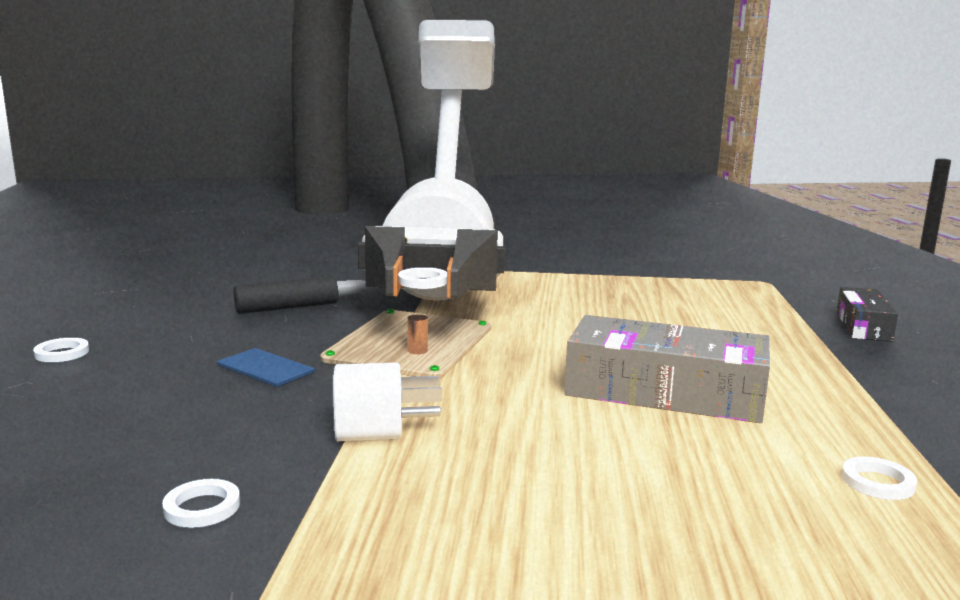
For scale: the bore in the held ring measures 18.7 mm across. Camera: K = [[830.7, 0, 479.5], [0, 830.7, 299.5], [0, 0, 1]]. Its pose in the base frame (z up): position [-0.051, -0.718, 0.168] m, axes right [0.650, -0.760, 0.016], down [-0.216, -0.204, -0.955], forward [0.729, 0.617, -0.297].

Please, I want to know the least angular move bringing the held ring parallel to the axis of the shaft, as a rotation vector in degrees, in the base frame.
[0, 0, 0]
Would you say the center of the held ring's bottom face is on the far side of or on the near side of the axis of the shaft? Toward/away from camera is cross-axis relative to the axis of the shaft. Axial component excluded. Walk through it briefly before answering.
Leading end at (423, 281), shaft at (417, 317)
Gap along the axis ≈ 18.9 mm
Pushed straight on, it lands at (423, 314)
Its miss has a component of 2.7 px to the far side
Scale that way ≈ 0.57 px/mm
Offset = 2.7 / 0.57 = 4.7 mm
So: far side
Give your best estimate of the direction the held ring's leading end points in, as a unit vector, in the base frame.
[0.00, 0.00, -1.00]
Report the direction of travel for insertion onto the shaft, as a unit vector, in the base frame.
[0.00, 0.00, -1.00]
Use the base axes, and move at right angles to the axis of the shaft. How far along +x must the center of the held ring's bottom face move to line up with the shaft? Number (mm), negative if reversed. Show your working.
Move right ≈ -3.3 mm, along [0.70, -0.71, 0.00]
Move to the far side ≈ -4.6 mm, along [0.71, 0.70, 0.00]
x: -3.3 × 0.7 + -4.6 × 0.71 = -5.6 mm
So: -5.6
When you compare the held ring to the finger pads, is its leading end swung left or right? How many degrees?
Unclear from this view: somewhere between 15 degrees left and 14 degrees right. A closer look or another angle would help.
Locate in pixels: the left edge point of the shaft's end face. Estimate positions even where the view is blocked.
(407, 317)
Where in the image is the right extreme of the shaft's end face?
(427, 317)
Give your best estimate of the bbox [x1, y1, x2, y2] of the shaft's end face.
[407, 314, 427, 320]
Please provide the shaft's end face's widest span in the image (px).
21
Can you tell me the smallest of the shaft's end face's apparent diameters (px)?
7
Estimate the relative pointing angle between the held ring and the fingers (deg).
91
